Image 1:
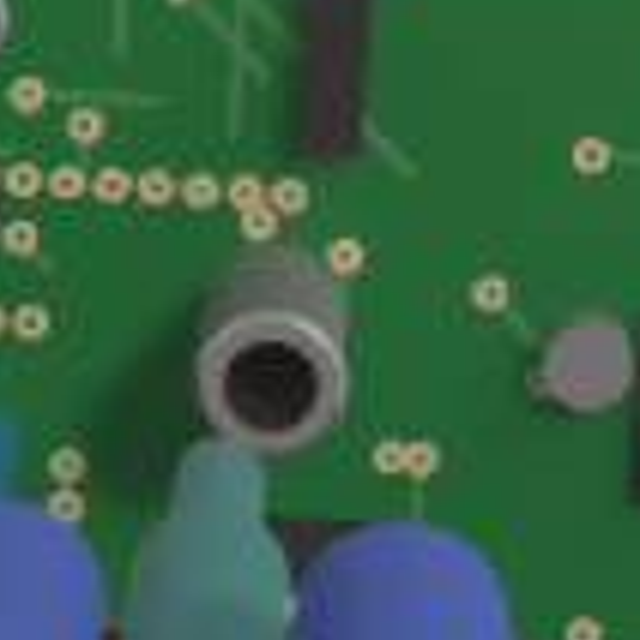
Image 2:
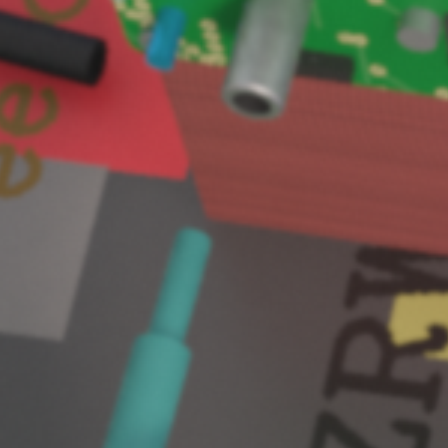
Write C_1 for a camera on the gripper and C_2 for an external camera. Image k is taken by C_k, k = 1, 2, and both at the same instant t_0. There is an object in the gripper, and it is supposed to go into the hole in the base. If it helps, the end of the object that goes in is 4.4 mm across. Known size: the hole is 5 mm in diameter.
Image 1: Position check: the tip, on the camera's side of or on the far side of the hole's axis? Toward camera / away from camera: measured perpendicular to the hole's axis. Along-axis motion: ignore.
camera's side
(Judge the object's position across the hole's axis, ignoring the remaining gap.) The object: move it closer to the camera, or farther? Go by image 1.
Farther
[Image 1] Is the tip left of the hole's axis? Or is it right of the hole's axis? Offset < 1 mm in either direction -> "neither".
left
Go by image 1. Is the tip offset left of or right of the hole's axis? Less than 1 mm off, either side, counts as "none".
left
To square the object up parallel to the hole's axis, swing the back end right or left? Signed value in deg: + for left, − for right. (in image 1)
0
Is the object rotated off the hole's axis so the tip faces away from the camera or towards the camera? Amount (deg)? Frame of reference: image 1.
0 deg
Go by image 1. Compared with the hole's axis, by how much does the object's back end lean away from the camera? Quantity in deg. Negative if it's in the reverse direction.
0
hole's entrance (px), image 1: (270, 386)
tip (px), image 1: (219, 480)
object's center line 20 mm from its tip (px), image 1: (207, 611)
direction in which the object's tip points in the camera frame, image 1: [0.05, -0.20, 0.98]
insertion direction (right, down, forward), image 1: [0.04, -0.20, 0.98]
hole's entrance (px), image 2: (251, 104)
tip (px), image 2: (194, 237)
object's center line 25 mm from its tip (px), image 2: (142, 417)
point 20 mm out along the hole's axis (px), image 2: (214, 242)
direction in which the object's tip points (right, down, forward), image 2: [0.20, -0.92, 0.35]
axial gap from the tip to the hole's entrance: 20.1 mm
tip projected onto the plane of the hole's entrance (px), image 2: (232, 98)
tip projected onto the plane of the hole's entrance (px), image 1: (226, 373)
